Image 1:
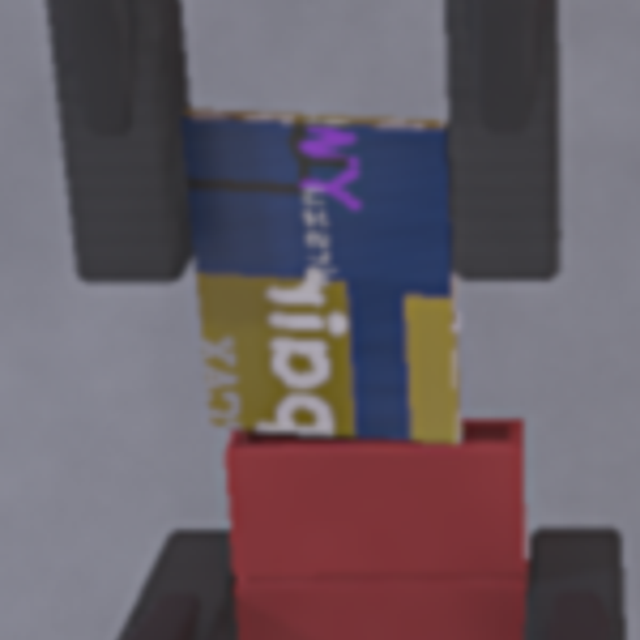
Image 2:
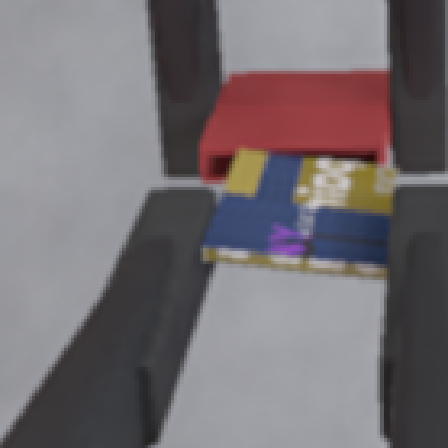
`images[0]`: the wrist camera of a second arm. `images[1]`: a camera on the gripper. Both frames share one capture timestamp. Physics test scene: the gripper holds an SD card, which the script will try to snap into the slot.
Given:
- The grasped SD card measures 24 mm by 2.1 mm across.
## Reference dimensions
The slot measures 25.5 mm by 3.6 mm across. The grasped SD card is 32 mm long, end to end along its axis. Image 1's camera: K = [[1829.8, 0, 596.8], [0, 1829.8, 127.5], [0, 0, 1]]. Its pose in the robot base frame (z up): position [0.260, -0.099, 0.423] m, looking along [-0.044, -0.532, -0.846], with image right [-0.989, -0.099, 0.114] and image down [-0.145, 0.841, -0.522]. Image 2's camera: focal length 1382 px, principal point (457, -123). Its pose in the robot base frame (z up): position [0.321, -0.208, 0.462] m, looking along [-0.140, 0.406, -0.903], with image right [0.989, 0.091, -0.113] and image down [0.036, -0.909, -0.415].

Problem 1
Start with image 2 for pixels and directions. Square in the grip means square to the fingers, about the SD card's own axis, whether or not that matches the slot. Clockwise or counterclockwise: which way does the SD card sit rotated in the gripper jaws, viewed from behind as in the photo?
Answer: Clockwise
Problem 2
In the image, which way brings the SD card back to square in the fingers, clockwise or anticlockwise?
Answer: anticlockwise
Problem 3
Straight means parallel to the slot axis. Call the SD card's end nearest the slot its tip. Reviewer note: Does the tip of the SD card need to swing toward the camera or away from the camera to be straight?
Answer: The tip needs to swing 2° toward the camera.
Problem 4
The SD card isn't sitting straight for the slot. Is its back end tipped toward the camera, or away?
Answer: Toward
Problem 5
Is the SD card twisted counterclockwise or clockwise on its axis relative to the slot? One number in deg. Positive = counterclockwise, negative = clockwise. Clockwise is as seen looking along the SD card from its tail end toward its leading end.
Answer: -8
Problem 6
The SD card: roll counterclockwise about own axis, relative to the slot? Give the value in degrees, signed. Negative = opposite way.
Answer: -8
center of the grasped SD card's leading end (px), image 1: (335, 430)
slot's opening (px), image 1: (376, 432)
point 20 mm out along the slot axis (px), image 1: (366, 239)
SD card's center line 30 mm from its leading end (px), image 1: (316, 139)
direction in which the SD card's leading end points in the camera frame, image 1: [0.00, 0.92, 0.38]
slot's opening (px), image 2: (292, 164)
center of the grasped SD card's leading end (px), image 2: (317, 164)
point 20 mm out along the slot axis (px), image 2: (277, 227)
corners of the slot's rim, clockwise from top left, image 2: (207, 154), (376, 152), (377, 174), (208, 176)
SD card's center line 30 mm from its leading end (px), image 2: (297, 256)
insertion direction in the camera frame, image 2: [-0.01, -0.23, 0.97]
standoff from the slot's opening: 0.2 mm
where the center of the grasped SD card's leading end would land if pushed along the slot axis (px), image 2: (318, 164)
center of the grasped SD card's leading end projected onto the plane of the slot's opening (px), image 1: (335, 432)
